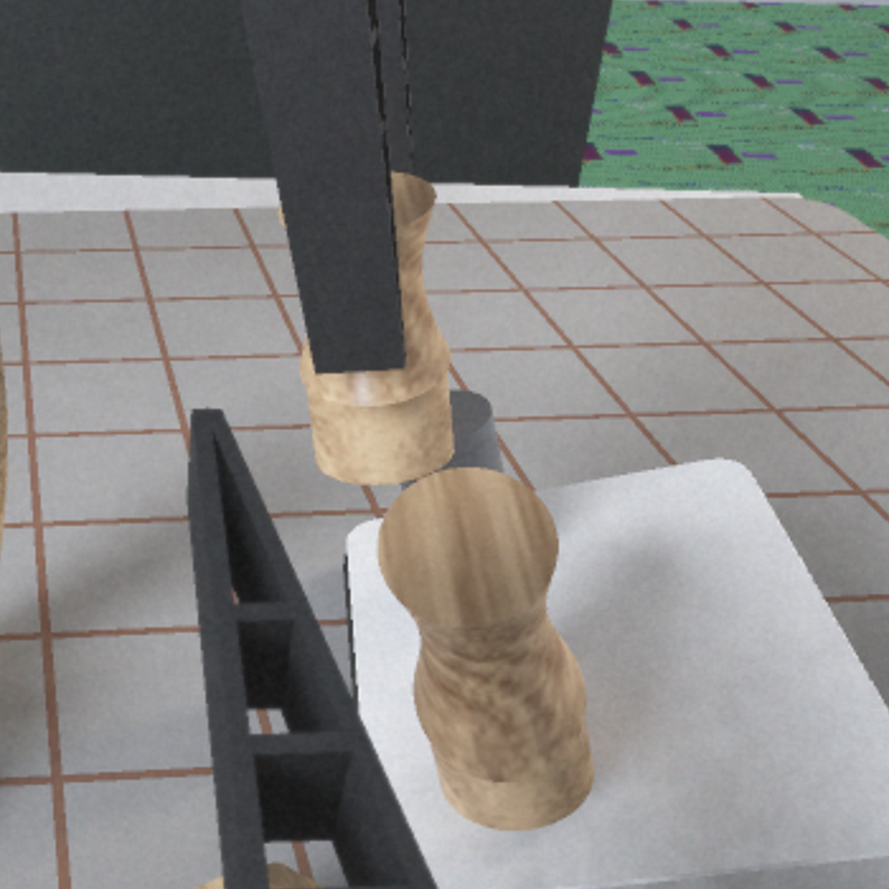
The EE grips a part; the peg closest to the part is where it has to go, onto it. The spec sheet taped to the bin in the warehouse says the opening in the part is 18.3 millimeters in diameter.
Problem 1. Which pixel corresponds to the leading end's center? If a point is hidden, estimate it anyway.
(384, 454)
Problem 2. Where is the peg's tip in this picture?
(438, 416)
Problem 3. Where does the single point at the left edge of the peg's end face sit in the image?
(387, 427)
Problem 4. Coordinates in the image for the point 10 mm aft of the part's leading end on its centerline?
(377, 396)
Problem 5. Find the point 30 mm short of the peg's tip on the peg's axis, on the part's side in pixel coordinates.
(402, 251)
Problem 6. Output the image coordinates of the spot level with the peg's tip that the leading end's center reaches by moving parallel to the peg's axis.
(386, 463)
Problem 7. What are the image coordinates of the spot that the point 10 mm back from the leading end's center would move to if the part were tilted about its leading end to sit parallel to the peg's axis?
(371, 400)
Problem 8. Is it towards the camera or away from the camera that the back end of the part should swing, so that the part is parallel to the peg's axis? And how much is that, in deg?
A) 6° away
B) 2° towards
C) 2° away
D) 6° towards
D
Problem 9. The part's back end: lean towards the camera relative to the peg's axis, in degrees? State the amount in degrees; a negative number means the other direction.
-6
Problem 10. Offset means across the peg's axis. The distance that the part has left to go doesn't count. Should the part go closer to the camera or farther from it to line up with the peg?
Farther
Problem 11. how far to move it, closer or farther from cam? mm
farther, 11.0 mm
